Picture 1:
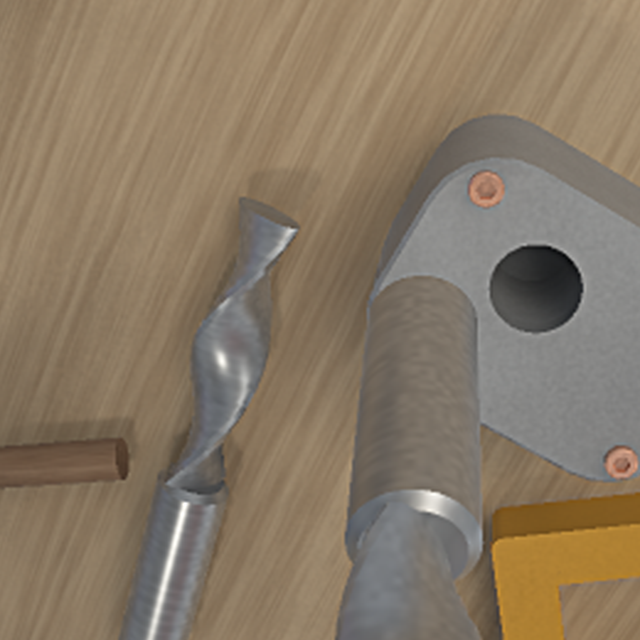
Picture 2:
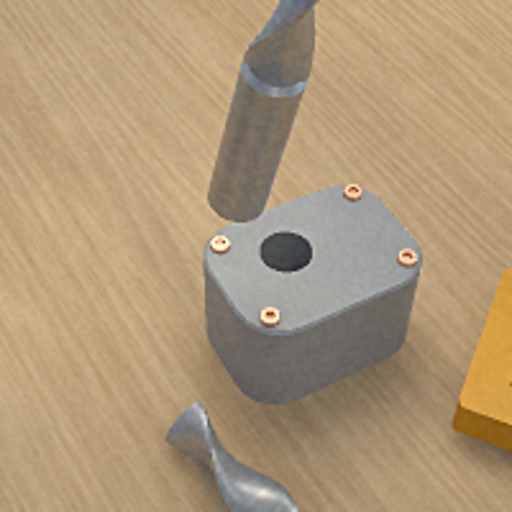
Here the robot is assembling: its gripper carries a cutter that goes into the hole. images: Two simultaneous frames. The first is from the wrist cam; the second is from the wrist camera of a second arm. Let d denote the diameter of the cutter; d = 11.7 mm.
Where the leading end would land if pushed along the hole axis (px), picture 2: (235, 280)
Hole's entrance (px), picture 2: (286, 251)
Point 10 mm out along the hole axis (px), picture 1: (538, 317)
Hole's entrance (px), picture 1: (536, 289)
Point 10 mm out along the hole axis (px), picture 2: (288, 221)
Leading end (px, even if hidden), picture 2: (235, 202)
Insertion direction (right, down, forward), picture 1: [0.03, -0.38, 0.92]
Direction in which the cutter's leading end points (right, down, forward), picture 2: [-0.22, 0.57, 0.79]
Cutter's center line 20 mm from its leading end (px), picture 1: (418, 429)
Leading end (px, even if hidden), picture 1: (422, 317)
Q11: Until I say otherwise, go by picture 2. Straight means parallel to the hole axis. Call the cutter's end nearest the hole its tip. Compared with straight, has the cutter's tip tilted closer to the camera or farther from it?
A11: Farther from the camera.
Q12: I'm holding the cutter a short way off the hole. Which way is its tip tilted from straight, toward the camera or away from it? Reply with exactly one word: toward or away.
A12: away
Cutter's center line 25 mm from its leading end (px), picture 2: (261, 116)
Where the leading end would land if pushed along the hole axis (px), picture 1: (432, 248)
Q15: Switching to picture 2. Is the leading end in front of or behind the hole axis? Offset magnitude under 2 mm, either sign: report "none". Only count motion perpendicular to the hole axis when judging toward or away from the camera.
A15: In front
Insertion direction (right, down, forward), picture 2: [-0.04, 0.65, 0.76]
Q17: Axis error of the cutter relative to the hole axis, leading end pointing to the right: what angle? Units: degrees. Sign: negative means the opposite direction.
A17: -11
